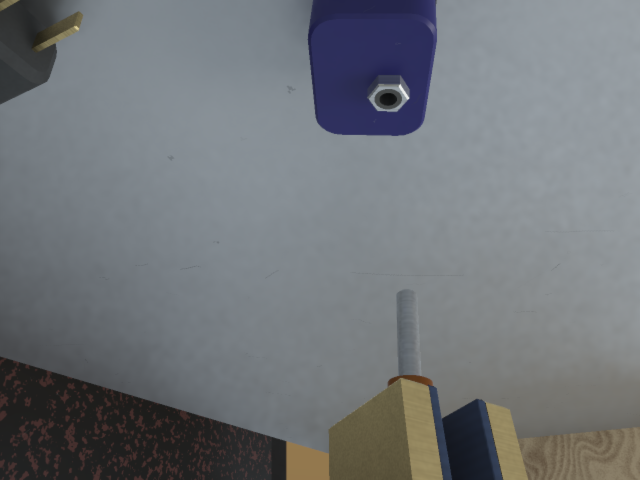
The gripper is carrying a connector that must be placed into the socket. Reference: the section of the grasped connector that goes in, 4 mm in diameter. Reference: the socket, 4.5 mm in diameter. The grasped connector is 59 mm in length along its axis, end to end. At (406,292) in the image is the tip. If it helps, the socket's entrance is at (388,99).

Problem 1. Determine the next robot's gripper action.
Tilt the connector's rear end 6° away from the camera, pivoting on its tip. Move the connector 4.5 mm left and 4.9 mm away from the camera. Then push it straight in.
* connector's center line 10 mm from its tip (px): (408,340)
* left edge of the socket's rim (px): (379,99)
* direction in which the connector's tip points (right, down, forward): [0.06, -0.81, 0.59]
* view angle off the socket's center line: 44°
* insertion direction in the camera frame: [0.08, -0.86, 0.50]
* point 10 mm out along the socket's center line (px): (387,128)
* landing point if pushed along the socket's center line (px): (406,84)
